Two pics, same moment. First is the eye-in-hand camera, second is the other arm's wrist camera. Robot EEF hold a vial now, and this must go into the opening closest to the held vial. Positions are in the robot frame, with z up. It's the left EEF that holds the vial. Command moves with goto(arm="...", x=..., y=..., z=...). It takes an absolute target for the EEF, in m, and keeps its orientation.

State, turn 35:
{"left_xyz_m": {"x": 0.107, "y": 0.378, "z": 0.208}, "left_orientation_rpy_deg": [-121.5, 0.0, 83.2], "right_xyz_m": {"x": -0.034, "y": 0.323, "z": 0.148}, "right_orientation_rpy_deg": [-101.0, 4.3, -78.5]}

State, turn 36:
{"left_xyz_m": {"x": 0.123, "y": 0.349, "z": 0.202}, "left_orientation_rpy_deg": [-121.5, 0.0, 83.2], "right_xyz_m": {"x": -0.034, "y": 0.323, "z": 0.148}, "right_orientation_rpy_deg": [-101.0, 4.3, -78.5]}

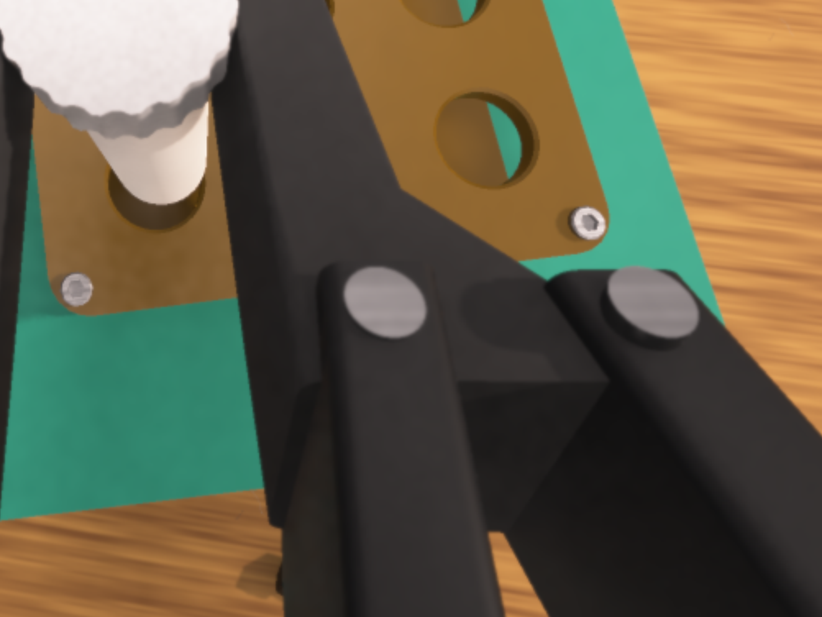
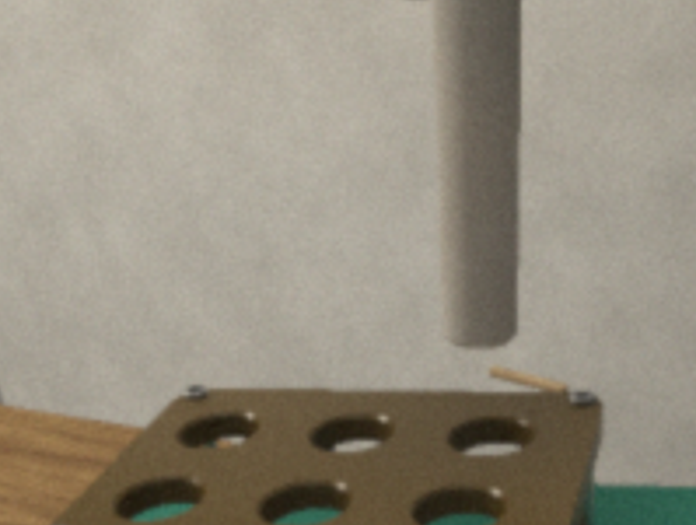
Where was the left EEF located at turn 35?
{"x": 0.107, "y": 0.378, "z": 0.208}
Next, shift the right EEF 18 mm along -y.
goto(arm="right", x=-0.034, y=0.305, z=0.148)
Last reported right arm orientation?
[-101.0, 4.3, -78.5]
